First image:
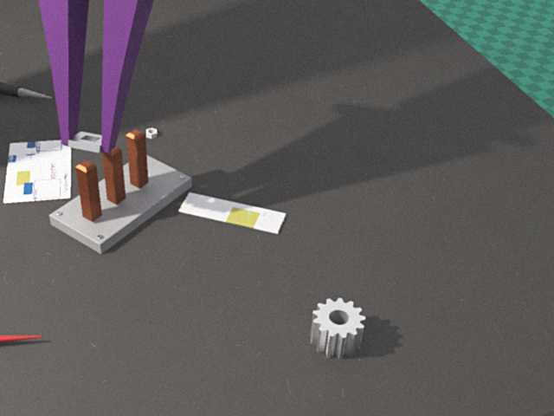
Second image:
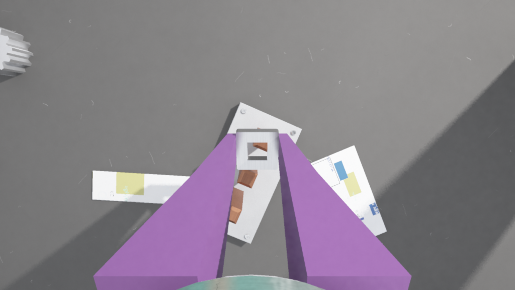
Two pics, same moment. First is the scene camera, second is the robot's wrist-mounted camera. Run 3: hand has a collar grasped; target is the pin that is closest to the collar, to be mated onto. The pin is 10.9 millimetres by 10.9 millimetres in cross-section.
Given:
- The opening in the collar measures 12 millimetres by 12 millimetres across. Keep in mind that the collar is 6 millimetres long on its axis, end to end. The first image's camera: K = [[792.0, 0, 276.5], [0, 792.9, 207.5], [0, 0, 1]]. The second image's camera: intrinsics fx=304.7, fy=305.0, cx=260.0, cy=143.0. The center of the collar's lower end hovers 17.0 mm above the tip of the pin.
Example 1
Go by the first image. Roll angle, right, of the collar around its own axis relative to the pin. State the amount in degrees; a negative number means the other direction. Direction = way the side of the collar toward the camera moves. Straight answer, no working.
24
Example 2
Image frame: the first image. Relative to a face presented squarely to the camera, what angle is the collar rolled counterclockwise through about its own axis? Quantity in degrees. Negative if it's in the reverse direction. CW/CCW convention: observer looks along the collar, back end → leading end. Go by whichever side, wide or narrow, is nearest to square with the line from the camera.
-21
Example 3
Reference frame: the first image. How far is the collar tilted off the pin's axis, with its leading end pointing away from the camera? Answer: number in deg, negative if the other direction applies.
-17
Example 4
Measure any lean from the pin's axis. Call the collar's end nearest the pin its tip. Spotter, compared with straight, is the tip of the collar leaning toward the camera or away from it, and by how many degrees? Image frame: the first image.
Toward the camera, 17°
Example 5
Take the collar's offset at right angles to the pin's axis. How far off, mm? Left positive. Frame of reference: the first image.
-4.6 mm
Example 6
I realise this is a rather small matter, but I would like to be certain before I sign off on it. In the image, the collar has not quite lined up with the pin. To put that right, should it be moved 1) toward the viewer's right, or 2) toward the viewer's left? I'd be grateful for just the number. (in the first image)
2
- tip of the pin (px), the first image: [85, 164]
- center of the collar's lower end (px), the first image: [89, 145]
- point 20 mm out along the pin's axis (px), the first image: [83, 142]
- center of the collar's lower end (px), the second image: [257, 147]
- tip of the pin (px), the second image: [263, 142]
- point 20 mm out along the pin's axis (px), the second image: [264, 145]
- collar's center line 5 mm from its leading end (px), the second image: [257, 151]
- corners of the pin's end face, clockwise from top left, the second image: [260, 135], [270, 139], [266, 148], [256, 144]
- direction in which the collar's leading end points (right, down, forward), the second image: [-0.01, -0.43, 0.90]
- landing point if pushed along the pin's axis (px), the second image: [256, 144]
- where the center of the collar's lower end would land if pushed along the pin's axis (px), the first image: [92, 164]
